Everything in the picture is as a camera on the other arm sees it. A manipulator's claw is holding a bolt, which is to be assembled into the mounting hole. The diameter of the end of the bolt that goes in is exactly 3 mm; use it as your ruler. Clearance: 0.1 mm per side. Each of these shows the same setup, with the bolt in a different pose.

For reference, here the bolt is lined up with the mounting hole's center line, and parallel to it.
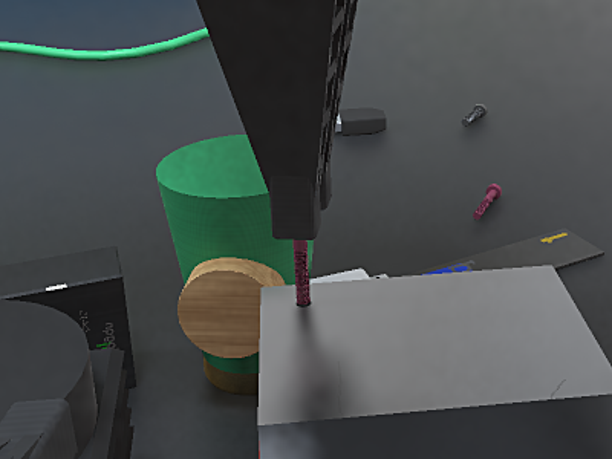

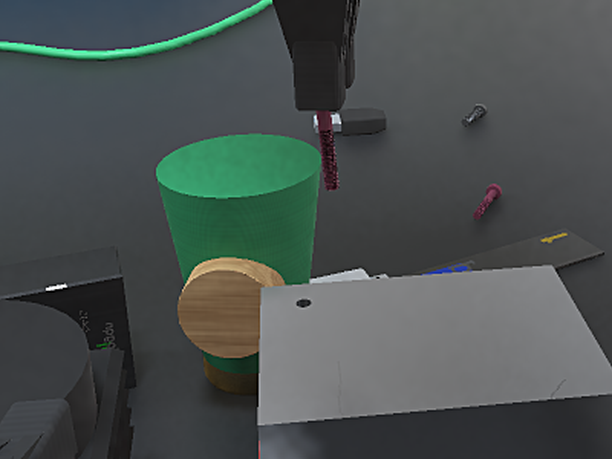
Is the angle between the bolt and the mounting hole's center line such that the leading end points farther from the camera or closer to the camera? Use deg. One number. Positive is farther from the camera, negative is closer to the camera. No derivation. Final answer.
-3
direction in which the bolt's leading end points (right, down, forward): [0.09, 0.96, 0.26]

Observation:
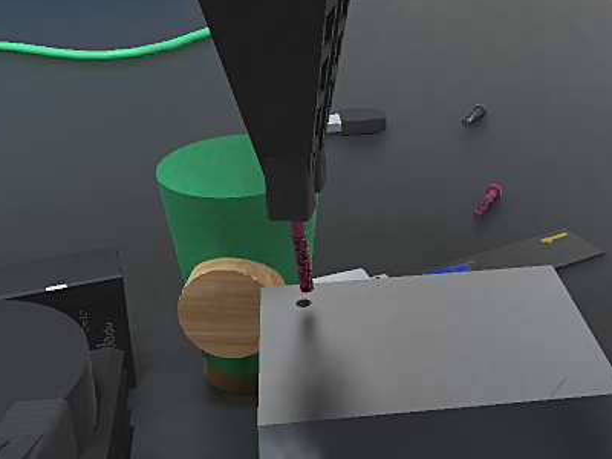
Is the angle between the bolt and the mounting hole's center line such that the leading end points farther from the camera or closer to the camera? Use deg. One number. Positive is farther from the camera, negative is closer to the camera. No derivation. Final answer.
-9
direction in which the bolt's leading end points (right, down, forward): [0.13, 0.98, 0.17]

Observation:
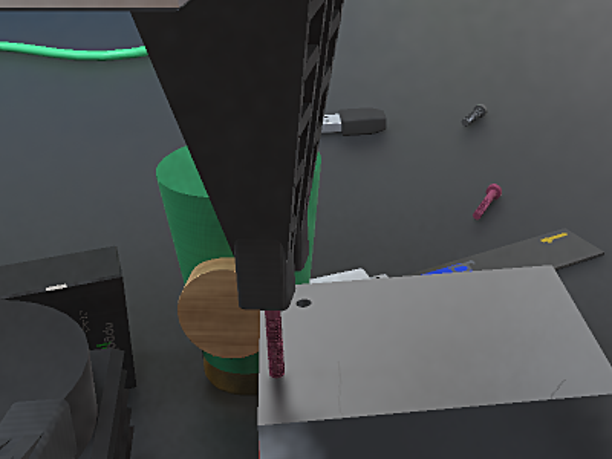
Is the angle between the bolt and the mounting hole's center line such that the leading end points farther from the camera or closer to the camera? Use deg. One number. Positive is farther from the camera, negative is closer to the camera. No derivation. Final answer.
0
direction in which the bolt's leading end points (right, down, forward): [0.03, 0.95, 0.31]

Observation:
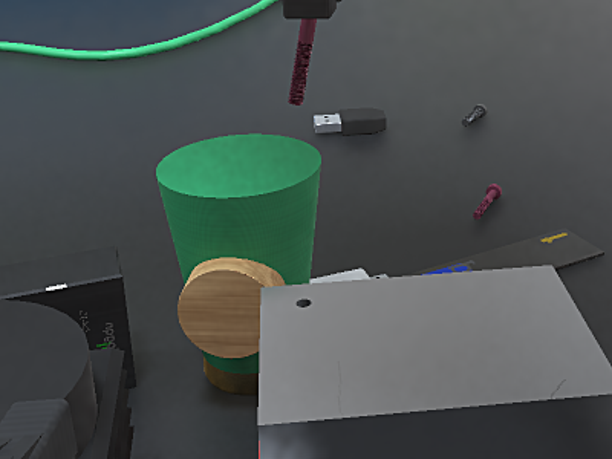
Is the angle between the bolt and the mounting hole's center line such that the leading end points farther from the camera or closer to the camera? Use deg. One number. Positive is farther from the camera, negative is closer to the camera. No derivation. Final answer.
+2
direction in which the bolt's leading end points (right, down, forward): [-0.18, 0.93, 0.32]

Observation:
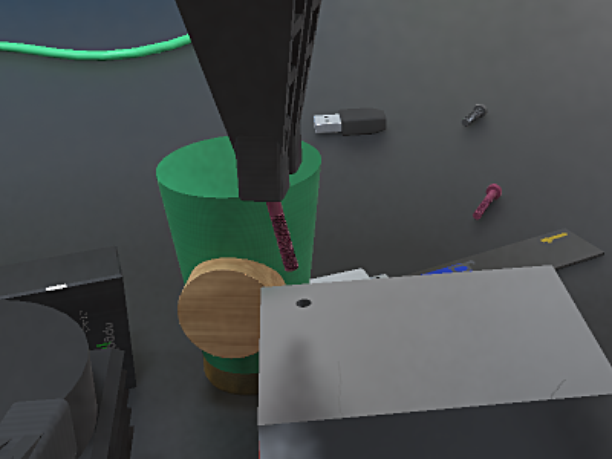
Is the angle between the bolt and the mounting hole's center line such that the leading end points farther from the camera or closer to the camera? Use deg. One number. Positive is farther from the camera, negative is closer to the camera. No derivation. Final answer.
-4
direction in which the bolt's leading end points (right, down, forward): [0.23, 0.94, 0.26]

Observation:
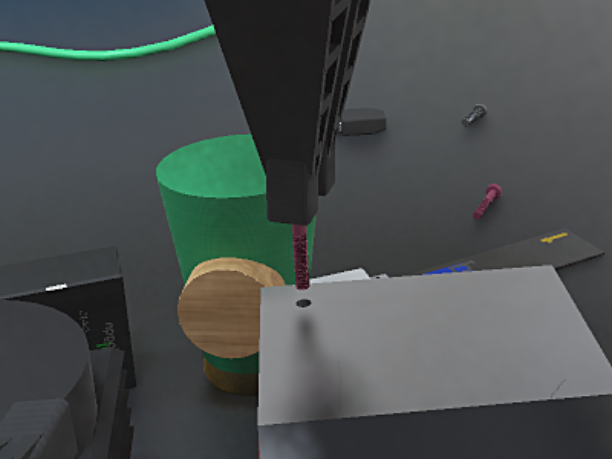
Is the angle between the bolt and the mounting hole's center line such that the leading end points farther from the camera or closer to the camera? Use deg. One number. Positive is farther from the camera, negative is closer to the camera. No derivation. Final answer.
0
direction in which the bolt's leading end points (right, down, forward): [0.03, 0.95, 0.31]
